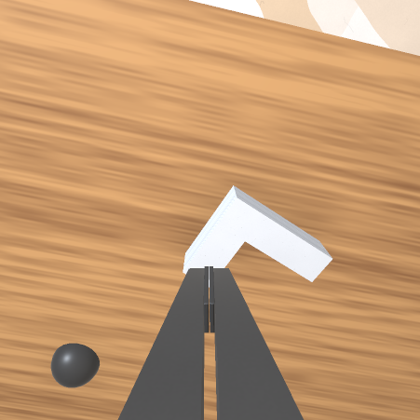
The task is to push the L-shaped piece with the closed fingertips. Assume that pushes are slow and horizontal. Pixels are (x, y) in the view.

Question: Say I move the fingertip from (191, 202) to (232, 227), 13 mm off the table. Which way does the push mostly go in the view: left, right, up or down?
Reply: right

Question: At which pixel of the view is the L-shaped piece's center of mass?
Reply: (251, 238)

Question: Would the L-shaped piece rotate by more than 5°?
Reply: No
